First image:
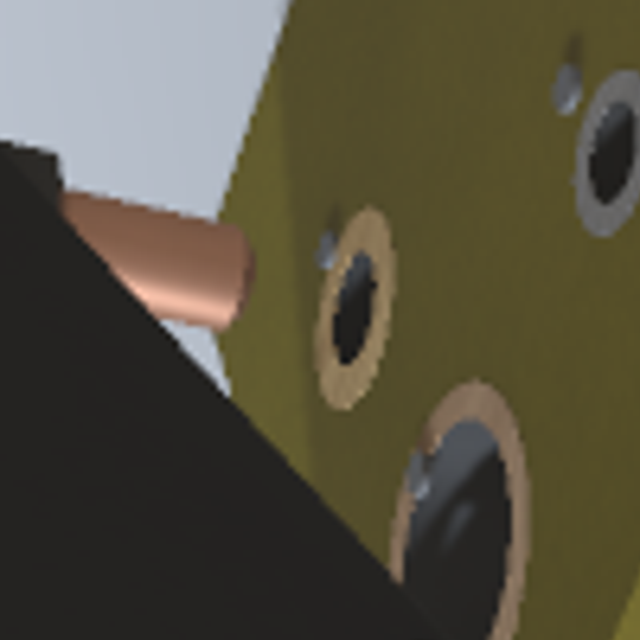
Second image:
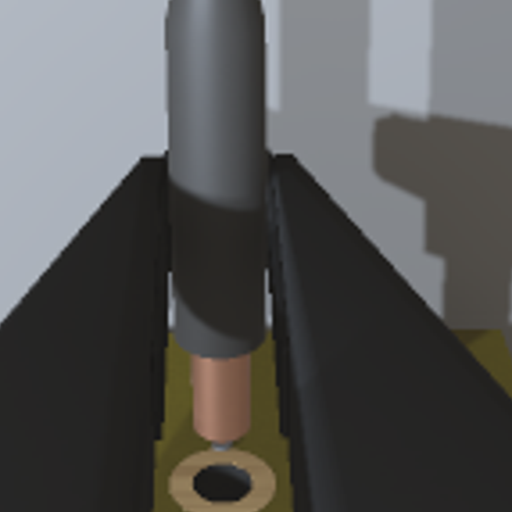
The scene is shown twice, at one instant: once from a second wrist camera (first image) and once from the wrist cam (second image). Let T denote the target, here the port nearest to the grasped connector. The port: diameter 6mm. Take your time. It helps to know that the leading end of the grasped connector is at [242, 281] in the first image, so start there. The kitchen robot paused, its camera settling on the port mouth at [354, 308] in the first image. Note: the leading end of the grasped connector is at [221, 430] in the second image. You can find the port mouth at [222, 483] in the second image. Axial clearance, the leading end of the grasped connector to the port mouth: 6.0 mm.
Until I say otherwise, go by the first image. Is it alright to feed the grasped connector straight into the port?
Yes. It's lined up and straight, so guide it straight in.
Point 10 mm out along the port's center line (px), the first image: [169, 266]
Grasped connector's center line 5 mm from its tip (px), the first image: [149, 261]
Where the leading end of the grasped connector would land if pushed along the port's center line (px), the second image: [222, 482]
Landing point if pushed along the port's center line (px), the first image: [354, 306]
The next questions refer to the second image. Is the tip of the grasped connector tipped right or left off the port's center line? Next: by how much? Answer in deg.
0°
